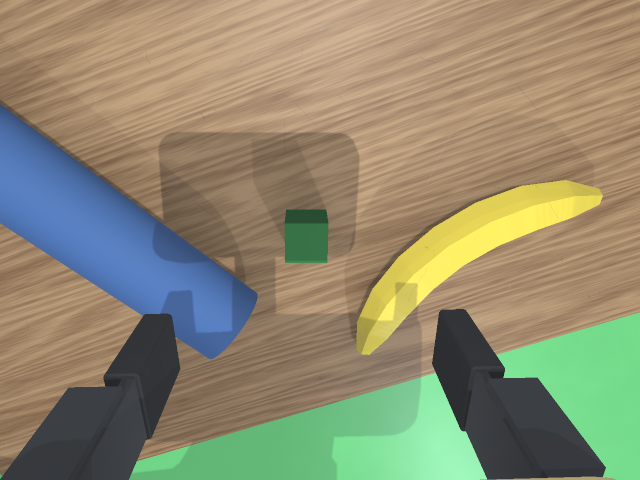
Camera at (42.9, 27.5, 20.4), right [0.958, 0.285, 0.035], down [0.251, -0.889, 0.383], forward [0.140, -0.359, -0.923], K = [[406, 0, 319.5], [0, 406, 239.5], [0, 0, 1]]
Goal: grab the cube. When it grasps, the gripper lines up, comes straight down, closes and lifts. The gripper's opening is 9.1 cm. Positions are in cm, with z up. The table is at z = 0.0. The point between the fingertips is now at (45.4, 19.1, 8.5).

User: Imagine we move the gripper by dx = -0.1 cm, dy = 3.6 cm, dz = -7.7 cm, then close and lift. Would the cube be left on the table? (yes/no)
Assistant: yes
